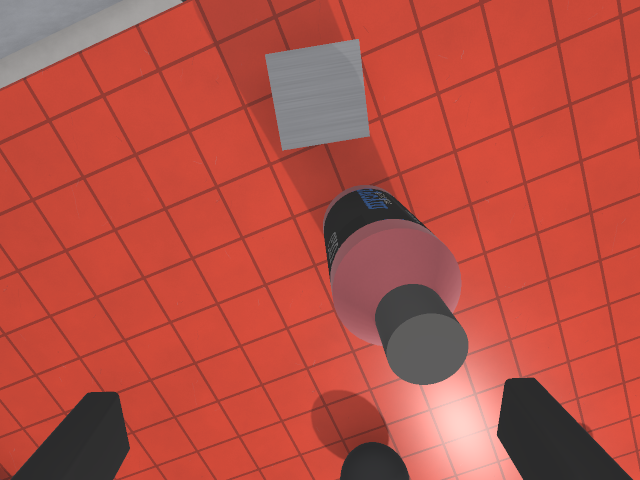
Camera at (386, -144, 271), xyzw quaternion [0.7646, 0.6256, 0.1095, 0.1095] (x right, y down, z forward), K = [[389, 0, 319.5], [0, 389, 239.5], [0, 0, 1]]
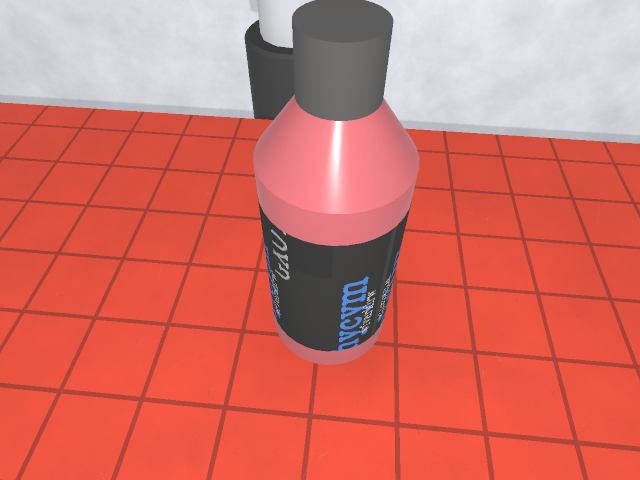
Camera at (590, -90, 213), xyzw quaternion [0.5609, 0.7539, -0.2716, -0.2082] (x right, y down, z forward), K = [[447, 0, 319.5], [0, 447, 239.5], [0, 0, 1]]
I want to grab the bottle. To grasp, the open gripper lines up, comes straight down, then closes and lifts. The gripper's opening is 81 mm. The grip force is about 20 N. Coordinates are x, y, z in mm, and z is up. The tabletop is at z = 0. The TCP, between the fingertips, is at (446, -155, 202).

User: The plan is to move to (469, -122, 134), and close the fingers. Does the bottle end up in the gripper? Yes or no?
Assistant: Yes

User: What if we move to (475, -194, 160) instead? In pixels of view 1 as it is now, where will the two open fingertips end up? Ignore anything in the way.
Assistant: (100, 417) and (337, 409)

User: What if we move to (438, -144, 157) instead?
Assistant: (213, 288) and (467, 282)

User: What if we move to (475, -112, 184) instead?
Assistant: (341, 426) and (627, 416)

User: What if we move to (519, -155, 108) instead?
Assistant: (259, 395) and (419, 390)
